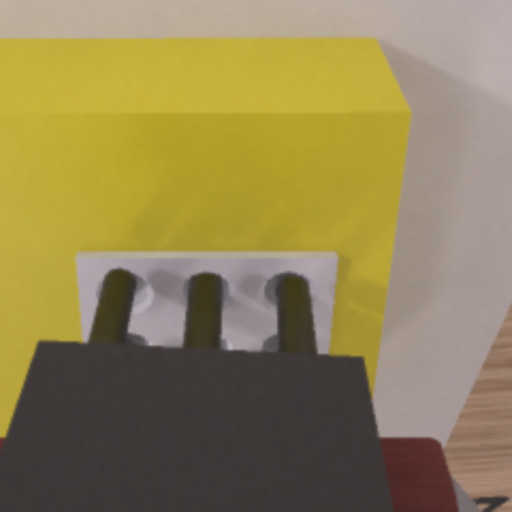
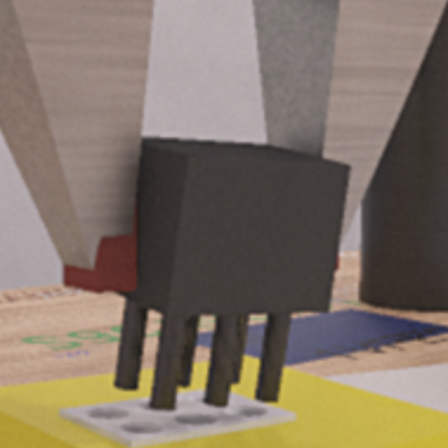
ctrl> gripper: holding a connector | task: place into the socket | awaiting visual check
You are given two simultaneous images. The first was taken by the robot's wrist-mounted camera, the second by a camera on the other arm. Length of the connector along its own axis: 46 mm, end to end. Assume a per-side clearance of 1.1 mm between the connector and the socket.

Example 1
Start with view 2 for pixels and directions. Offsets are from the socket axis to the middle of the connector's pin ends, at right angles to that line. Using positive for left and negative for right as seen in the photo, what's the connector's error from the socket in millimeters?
-4 mm
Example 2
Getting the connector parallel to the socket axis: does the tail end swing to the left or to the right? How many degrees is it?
left, 6 deg
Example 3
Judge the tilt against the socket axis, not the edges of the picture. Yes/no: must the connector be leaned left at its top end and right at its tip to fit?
yes
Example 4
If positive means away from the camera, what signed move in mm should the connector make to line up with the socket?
+4 mm
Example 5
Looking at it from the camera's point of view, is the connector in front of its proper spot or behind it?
front
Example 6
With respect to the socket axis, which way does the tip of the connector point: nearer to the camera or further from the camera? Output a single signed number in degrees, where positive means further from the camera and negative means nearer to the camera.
2
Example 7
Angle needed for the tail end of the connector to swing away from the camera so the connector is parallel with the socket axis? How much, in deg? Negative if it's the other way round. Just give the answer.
2
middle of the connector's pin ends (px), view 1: (205, 321)
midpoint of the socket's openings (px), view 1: (206, 324)
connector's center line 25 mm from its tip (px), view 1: (195, 480)
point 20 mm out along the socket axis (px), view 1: (209, 448)
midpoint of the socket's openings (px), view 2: (177, 412)
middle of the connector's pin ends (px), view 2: (196, 393)
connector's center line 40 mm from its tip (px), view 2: (226, 182)
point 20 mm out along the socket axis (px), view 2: (180, 309)
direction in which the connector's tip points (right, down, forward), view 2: [-0.12, 0.99, 0.09]
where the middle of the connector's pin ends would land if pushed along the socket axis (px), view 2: (195, 418)
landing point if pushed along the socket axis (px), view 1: (205, 295)
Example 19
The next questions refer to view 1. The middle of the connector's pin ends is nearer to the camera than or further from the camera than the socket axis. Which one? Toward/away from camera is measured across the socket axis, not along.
nearer
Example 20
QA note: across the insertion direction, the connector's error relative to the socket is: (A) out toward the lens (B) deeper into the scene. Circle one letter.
A
